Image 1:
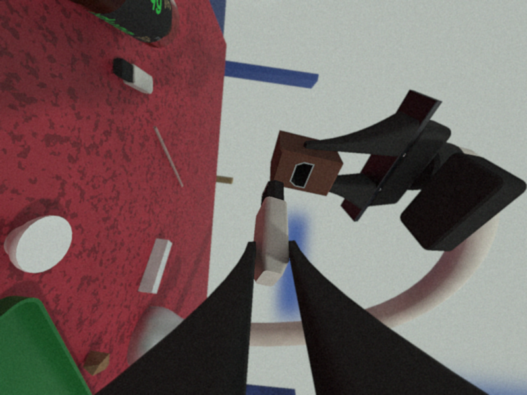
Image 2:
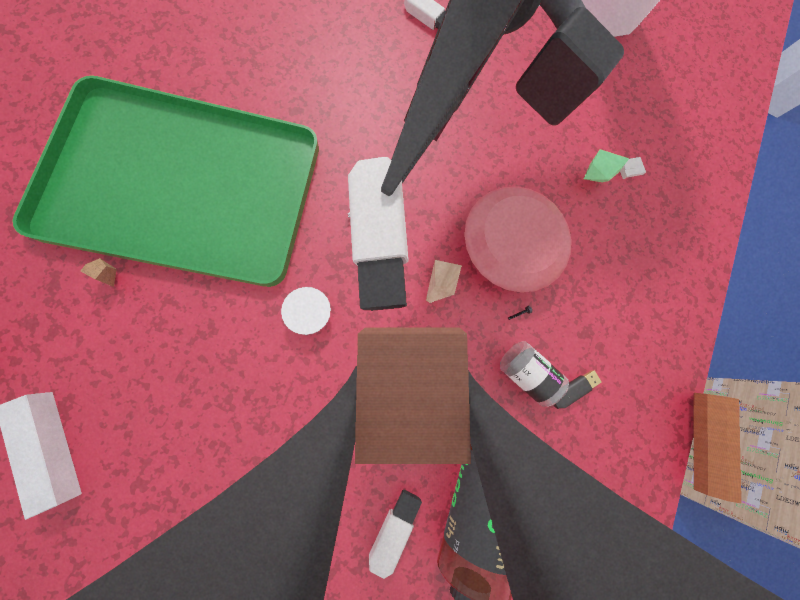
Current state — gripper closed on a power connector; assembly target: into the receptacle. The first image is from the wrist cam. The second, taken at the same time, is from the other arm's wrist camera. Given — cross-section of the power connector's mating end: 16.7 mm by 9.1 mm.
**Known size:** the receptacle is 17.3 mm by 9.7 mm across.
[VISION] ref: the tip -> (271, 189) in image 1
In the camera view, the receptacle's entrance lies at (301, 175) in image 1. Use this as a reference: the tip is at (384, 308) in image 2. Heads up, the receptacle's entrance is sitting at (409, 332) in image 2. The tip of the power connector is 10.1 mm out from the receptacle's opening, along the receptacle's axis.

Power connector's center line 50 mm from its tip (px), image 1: (269, 261)
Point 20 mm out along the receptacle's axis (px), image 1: (304, 193)
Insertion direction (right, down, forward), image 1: [0.03, -0.62, 0.78]
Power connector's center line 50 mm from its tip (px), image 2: (375, 183)
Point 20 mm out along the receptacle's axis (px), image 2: (409, 271)
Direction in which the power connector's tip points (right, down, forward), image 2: [0.08, 0.99, -0.15]
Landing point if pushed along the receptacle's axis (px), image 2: (384, 335)
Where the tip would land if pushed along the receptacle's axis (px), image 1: (271, 180)
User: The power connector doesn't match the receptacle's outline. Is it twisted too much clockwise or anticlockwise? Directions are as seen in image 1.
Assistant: clockwise
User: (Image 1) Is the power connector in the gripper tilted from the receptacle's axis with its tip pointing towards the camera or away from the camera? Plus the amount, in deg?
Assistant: Towards, 4.5°
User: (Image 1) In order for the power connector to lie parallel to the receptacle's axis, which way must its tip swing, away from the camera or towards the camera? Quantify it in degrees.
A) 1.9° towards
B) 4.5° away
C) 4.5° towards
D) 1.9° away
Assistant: B
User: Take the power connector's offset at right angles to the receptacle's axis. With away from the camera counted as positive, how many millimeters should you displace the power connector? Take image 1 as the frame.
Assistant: -2.6 mm
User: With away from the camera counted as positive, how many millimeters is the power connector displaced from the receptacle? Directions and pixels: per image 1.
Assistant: 2.6 mm
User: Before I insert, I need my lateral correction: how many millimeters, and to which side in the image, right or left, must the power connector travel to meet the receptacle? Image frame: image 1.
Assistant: 19.2 mm, right
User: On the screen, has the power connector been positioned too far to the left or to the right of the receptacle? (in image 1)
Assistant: It has been positioned too far to the left.
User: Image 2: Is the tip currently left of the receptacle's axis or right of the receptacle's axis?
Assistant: Left
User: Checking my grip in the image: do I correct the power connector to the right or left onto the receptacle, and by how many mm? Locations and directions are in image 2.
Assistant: Right, 8.7 mm
